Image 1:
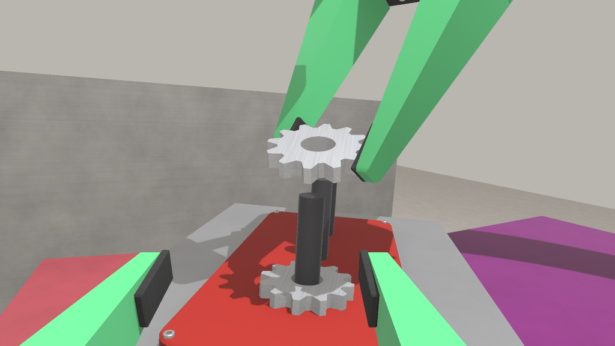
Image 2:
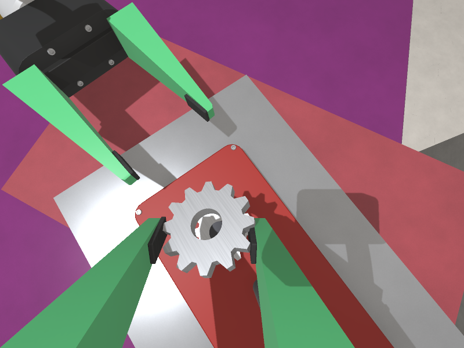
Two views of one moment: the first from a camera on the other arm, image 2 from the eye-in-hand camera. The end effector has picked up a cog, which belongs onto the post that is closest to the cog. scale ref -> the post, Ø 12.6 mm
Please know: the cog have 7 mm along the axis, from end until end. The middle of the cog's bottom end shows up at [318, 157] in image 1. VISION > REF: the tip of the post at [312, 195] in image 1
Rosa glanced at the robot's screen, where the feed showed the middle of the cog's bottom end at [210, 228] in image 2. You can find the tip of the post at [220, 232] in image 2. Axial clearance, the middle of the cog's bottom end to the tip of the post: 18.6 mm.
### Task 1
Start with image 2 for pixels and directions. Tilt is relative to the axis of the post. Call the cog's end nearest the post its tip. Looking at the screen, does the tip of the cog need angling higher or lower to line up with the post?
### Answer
Higher
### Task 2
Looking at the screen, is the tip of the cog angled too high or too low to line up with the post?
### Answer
Too low
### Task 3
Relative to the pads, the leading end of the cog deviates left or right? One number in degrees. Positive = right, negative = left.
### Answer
+11
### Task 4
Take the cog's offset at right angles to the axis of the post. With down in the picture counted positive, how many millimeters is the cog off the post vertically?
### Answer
-2.1 mm
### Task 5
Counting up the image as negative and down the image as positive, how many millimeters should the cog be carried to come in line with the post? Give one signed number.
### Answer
+2.1 mm
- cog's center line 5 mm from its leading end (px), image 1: [318, 148]
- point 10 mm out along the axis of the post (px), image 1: [313, 174]
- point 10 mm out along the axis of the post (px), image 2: [219, 232]
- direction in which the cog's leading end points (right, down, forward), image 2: [0.19, 0.52, 0.84]
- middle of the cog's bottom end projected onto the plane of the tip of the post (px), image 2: [212, 228]
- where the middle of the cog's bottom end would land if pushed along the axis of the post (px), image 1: [315, 197]
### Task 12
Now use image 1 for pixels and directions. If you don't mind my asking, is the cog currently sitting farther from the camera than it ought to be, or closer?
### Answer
closer
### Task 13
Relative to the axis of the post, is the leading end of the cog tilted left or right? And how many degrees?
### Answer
right, 4°
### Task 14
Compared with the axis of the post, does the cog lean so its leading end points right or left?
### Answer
right
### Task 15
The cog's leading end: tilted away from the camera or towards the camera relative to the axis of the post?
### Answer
away
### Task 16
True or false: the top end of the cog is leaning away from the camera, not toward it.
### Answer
False
